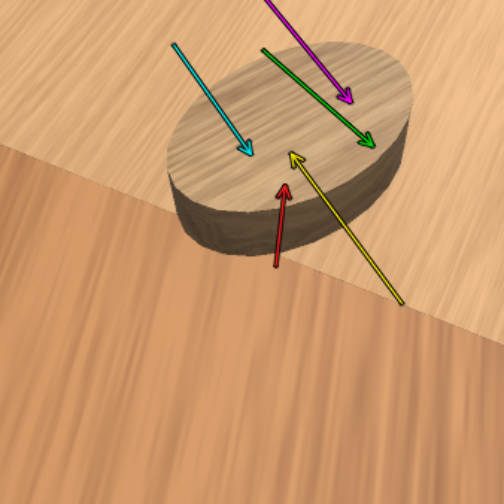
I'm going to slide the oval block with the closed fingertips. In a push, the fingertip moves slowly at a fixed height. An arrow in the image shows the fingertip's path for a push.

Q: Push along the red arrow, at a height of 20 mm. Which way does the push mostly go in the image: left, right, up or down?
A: up

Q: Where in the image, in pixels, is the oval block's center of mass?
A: (292, 146)

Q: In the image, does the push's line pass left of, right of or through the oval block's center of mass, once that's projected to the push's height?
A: Through it

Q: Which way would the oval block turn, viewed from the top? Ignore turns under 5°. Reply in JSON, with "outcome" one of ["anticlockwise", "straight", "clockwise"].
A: {"outcome": "straight"}
